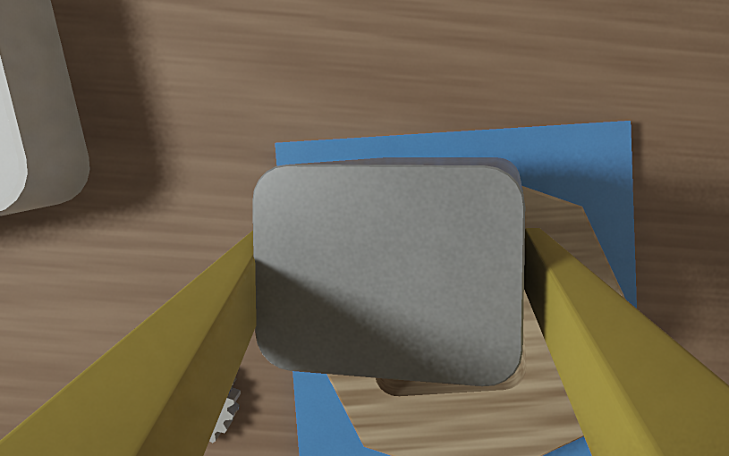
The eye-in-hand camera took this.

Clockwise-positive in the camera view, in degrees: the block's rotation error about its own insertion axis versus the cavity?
4°
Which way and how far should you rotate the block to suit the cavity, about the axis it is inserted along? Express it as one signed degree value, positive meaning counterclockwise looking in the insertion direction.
+4°
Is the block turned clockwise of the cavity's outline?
Yes.
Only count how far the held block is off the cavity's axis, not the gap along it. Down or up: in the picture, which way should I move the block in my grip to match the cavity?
down
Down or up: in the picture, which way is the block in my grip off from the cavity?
up
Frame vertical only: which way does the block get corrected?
Toward the bottom
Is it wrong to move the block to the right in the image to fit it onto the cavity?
No
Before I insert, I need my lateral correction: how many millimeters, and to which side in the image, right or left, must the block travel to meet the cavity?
3 mm, right
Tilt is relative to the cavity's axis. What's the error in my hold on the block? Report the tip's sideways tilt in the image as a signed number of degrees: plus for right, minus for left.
11°
